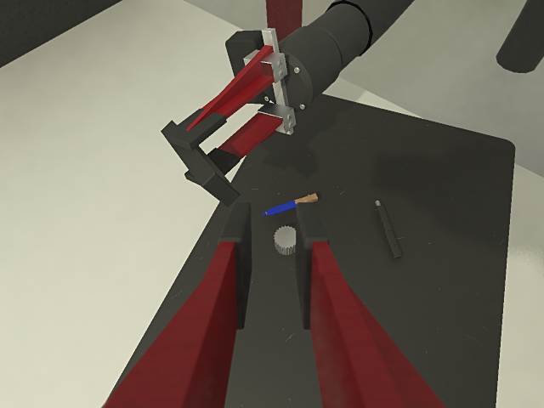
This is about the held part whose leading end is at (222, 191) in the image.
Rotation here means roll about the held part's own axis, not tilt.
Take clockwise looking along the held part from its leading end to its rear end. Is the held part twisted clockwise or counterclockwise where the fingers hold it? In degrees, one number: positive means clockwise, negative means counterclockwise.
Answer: -21
